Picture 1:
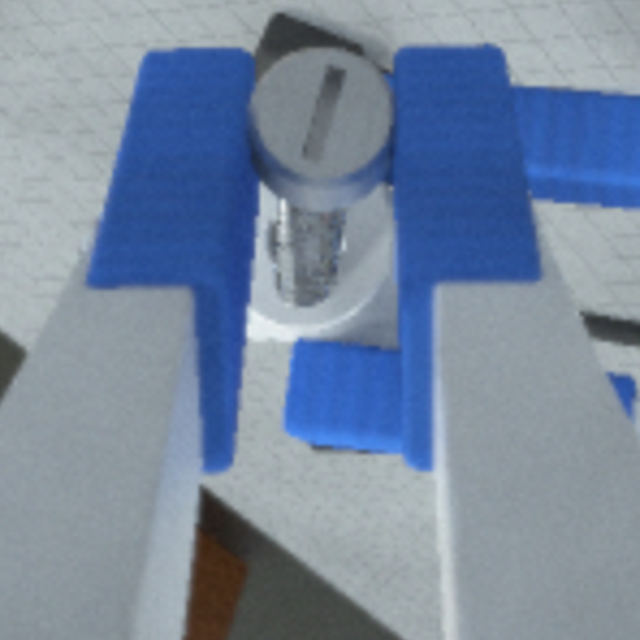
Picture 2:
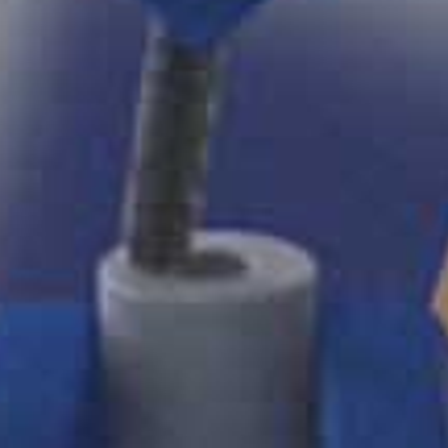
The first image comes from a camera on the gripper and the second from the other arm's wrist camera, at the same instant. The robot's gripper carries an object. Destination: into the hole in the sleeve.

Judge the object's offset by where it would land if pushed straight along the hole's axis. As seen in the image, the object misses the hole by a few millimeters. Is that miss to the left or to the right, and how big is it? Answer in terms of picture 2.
To the left, 4.4 mm
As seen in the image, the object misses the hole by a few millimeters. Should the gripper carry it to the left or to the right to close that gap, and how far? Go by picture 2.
To the right, 4.4 mm
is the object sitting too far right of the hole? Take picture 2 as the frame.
no
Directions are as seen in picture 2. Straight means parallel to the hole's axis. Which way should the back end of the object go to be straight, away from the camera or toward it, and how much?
Away from the camera, 18 degrees.
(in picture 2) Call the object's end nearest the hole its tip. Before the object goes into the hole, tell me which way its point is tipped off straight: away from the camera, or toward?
Away
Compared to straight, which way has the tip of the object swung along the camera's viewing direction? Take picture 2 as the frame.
Away from the camera
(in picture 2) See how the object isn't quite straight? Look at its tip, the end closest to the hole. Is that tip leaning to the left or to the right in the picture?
Left
